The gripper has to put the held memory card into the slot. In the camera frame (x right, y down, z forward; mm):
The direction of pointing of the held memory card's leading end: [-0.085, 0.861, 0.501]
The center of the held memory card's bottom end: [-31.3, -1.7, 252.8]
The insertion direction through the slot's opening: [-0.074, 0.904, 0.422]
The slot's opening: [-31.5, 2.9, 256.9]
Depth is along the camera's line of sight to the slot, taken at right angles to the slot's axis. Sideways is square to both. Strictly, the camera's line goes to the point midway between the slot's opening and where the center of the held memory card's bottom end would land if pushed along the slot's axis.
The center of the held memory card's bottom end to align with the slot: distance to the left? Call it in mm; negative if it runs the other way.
0

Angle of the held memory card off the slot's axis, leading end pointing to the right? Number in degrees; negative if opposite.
0

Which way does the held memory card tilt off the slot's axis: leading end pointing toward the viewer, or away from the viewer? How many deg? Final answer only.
5° away

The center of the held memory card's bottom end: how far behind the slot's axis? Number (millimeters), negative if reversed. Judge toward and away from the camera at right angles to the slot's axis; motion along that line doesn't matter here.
-2
